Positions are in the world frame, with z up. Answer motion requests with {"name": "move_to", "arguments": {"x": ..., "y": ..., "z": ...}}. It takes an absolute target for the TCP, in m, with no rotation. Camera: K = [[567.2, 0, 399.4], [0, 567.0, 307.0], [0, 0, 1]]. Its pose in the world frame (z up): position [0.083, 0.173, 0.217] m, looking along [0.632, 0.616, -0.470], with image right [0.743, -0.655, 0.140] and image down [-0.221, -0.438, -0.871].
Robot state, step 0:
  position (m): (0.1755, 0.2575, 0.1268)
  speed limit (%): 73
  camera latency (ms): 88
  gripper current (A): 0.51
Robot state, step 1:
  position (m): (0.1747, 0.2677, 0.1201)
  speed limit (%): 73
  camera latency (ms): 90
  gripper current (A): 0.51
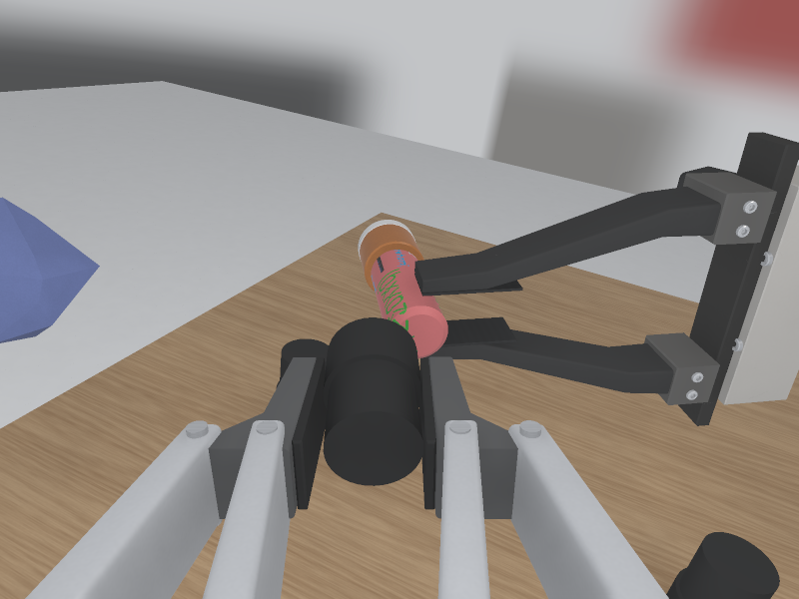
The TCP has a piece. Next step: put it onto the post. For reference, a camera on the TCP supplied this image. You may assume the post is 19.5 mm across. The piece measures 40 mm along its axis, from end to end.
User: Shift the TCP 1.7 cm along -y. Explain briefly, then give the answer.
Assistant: Now at (0.1747, 0.2677, 0.1201)
Move by (0.0000, -0.0170, 0.0000)
x: 0.1747 + 0.0000 = 0.1747
y: 0.2677 - 0.0170 = 0.2507
z: 0.1201 + 0.0000 = 0.1201
Final answer: {"name": "move_to", "arguments": {"x": 0.1747, "y": 0.2507, "z": 0.1201}}
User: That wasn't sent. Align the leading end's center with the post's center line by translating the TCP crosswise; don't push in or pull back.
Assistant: {"name": "move_to", "arguments": {"x": 0.1873, "y": 0.2598, "z": 0.1247}}
